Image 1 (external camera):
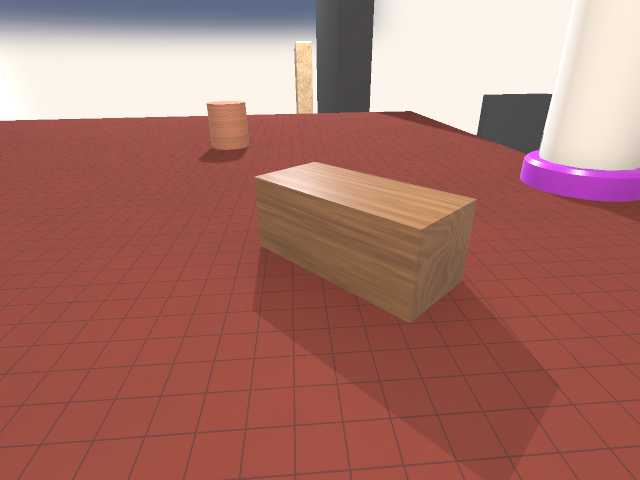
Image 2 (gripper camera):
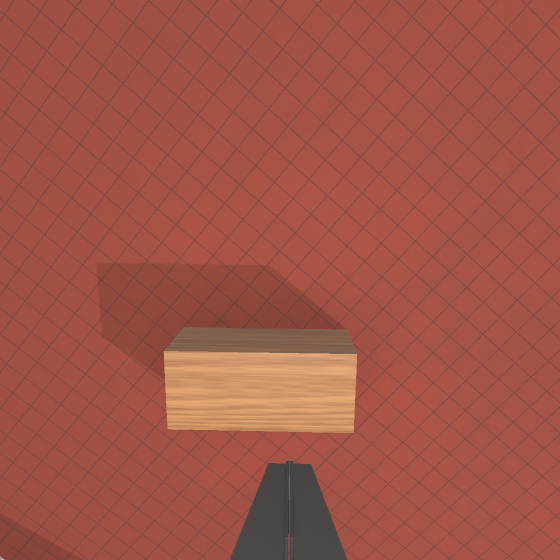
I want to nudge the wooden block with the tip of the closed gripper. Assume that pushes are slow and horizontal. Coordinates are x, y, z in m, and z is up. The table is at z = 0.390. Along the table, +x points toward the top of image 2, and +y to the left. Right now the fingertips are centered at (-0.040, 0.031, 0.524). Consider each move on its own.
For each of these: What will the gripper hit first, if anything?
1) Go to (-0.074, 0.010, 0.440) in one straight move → Nothing
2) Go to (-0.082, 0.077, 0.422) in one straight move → The wooden block
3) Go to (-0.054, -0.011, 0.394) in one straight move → The wooden block
